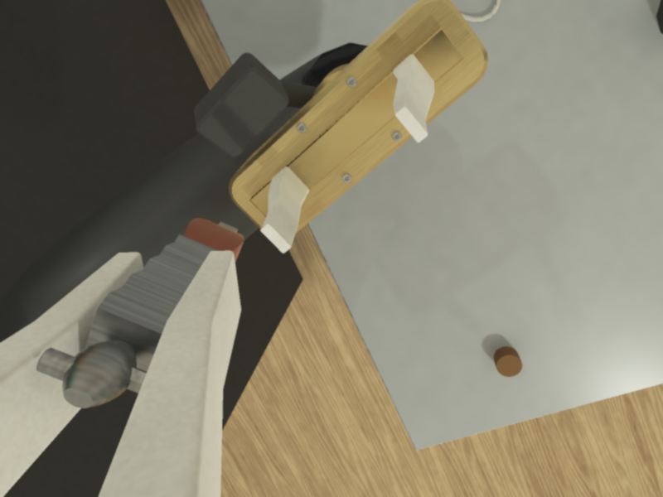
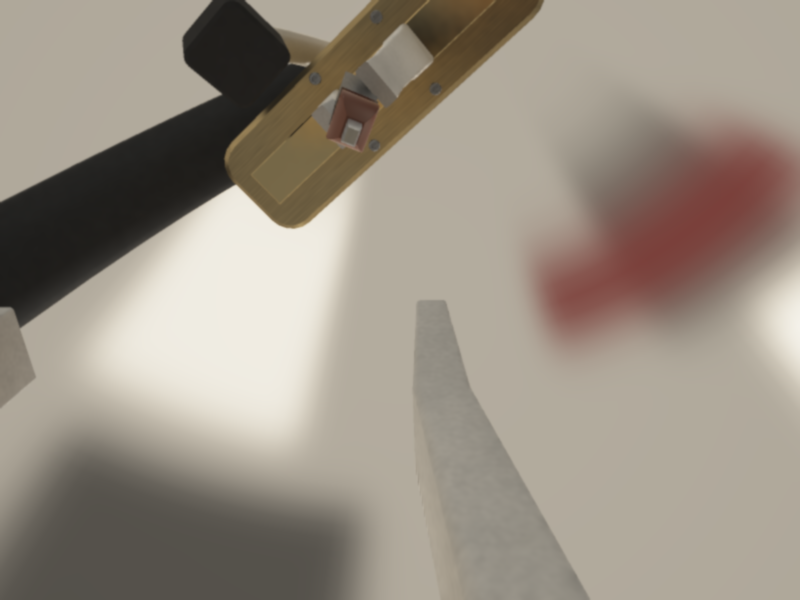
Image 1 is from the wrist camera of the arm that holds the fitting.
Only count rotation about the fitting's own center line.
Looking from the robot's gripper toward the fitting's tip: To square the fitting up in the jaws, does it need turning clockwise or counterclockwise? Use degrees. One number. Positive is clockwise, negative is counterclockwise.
-26

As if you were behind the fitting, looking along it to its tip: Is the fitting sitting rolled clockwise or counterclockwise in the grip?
clockwise

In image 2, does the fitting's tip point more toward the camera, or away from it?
toward
